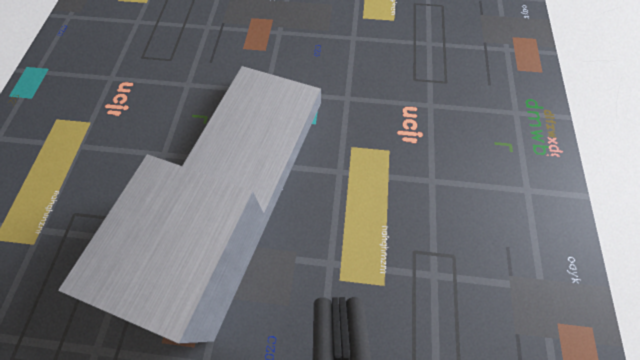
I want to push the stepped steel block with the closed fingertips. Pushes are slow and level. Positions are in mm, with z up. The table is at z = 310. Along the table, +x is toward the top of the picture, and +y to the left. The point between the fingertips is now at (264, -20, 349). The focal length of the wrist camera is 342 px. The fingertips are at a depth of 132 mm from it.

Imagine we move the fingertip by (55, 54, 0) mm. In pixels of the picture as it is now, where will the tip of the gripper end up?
(216, 187)

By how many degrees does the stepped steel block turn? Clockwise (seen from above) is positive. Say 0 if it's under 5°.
-13
